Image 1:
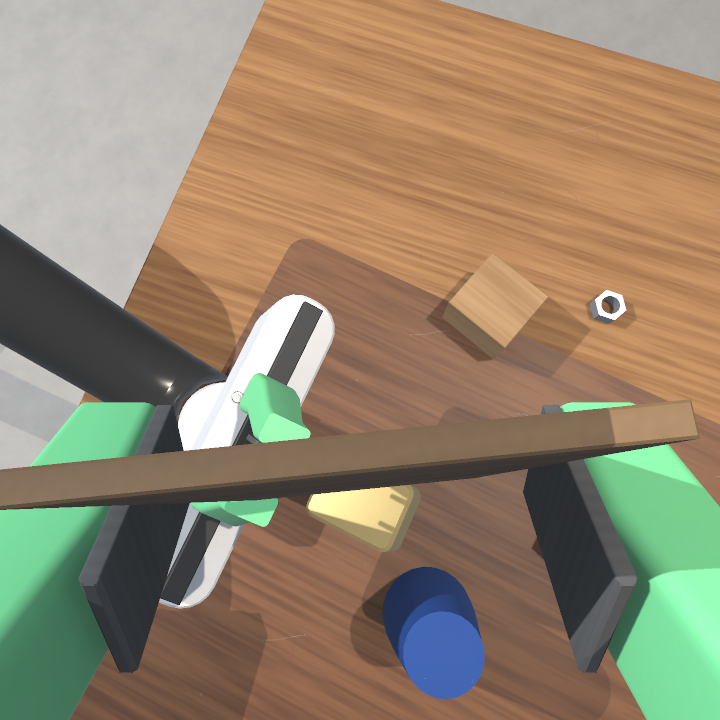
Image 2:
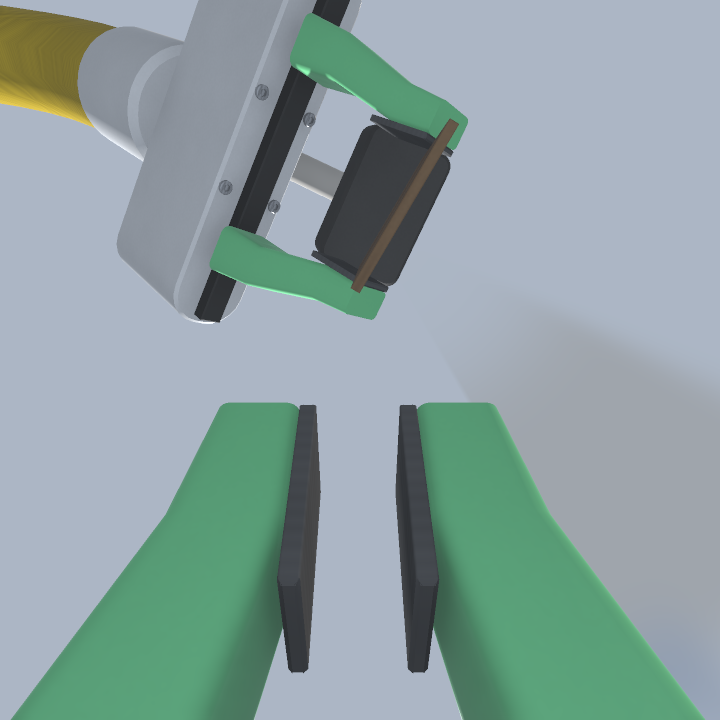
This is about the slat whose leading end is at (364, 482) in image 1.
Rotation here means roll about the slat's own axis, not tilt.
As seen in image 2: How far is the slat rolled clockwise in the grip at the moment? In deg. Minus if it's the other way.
6
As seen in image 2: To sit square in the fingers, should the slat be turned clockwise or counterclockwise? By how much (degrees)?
Counterclockwise, 6 degrees
